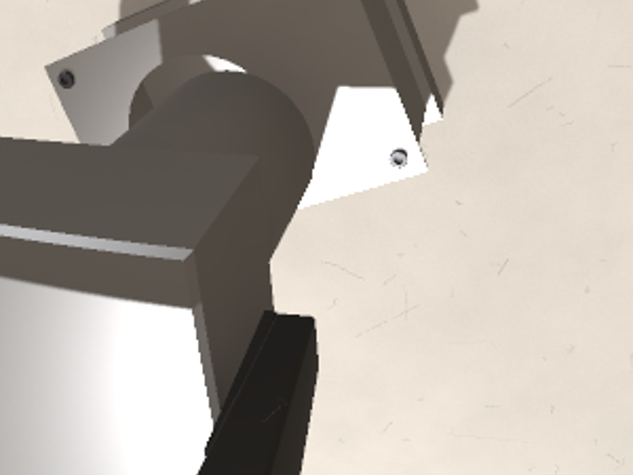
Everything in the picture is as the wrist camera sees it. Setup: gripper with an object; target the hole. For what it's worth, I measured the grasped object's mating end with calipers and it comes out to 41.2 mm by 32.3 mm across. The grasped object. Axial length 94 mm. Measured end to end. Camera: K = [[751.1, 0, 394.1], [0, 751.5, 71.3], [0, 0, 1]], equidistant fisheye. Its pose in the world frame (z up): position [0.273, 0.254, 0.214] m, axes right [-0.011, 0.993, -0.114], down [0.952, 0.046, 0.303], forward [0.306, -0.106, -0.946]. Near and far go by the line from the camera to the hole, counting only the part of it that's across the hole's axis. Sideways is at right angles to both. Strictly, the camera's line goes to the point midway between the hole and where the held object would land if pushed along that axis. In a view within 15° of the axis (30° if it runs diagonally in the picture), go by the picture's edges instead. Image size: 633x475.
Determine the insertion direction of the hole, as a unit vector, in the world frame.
[0.00, 0.00, -1.00]
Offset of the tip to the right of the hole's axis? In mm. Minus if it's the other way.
7.6
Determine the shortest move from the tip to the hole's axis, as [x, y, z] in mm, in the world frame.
[-1.6, -8.6, 0.0]
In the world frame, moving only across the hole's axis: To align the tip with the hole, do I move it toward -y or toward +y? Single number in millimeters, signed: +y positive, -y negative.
-8.6
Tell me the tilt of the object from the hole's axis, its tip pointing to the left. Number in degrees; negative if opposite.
-1
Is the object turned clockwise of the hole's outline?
Yes.
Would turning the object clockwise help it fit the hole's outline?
No.
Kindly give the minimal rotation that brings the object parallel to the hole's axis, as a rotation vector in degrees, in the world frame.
[-1, 0, 0]
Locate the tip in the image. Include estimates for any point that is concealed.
[234, 149]
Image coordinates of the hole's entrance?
[205, 137]
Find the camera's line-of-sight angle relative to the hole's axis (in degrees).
31
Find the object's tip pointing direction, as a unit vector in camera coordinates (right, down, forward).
[0.12, -0.30, 0.95]
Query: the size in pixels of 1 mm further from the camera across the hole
3.4
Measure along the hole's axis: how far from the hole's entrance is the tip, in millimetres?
2.8 mm
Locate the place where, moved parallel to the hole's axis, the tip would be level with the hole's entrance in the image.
[237, 145]
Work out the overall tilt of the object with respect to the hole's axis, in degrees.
1
